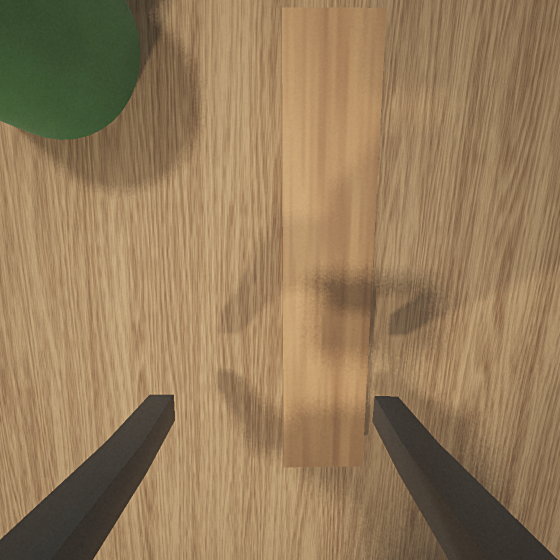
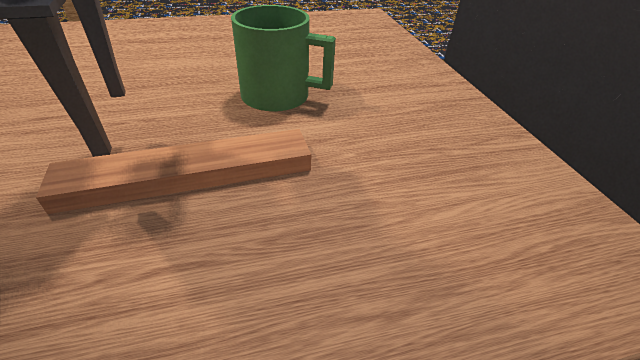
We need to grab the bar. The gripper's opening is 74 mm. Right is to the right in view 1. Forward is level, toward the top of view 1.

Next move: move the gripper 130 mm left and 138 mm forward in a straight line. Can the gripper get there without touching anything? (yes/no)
no
